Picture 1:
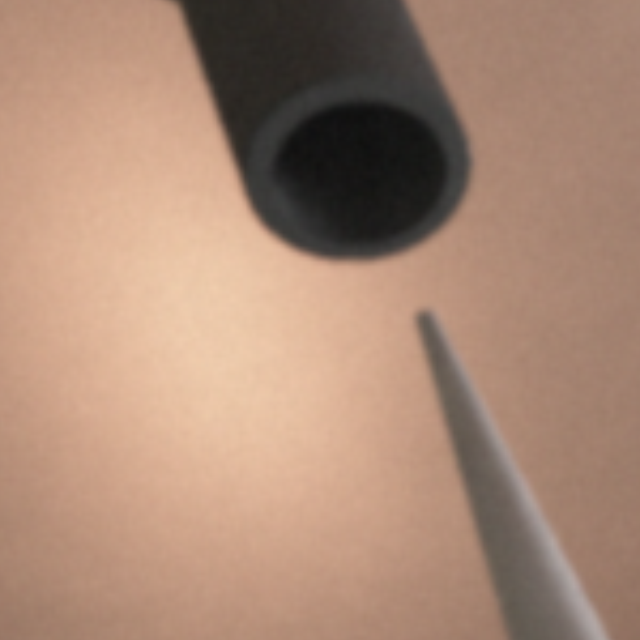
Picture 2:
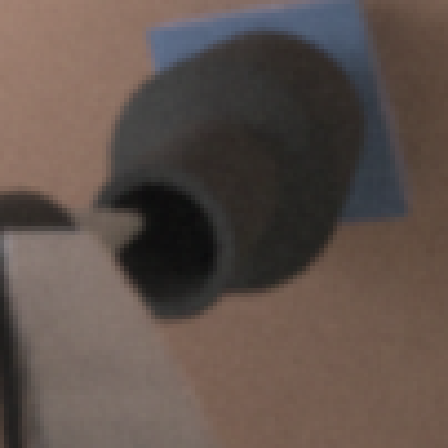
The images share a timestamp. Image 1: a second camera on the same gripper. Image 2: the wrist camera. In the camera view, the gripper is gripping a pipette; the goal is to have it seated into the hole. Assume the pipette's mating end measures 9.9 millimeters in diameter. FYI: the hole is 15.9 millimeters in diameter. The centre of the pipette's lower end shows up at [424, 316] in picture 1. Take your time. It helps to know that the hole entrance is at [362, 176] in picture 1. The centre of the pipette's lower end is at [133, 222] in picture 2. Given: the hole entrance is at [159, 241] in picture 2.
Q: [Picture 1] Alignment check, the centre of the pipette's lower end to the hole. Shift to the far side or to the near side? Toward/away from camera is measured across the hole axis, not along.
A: Near side

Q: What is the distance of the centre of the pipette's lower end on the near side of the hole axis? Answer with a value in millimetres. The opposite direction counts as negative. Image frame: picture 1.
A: -5.1

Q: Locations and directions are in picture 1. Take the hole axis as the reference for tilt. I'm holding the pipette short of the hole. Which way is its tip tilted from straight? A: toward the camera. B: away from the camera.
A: A

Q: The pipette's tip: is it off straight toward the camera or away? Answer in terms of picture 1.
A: Toward, by 7°.

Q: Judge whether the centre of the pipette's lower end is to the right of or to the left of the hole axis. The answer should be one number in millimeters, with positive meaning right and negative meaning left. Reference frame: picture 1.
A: 0.4

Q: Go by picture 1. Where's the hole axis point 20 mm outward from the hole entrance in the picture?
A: [426, 333]

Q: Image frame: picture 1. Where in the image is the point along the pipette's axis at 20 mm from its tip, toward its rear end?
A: [498, 498]

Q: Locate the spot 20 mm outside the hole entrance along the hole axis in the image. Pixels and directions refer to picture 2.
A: [127, 277]

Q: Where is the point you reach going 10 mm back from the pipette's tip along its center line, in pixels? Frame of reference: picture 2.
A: [116, 228]

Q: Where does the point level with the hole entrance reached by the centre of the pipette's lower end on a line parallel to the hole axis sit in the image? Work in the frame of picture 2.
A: [154, 203]

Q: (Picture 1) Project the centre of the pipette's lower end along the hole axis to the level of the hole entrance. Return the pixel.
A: [384, 217]
